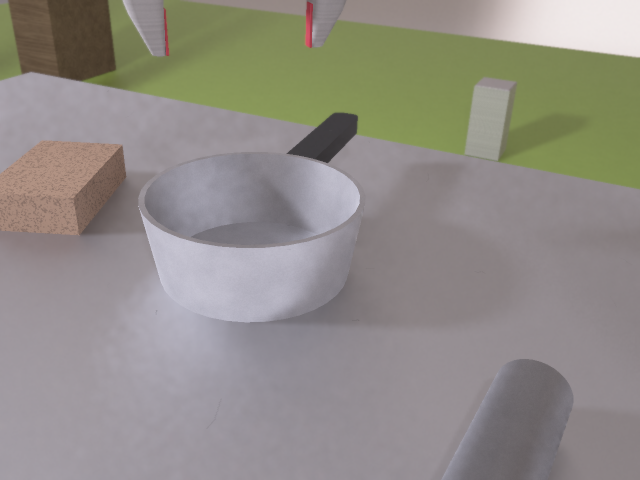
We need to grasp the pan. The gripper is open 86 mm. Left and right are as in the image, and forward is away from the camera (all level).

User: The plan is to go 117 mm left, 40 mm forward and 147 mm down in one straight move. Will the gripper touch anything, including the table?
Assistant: Yes.
